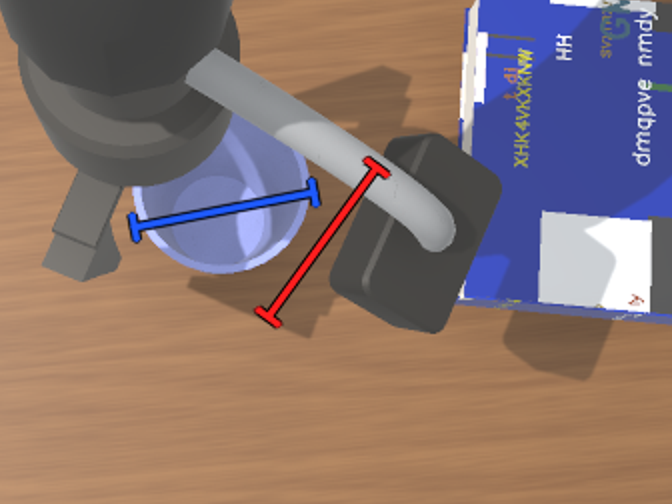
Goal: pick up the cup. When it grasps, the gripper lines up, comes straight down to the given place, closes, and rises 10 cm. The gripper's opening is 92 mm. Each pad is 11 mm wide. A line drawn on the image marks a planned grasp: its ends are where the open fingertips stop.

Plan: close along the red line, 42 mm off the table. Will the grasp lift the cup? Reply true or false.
false
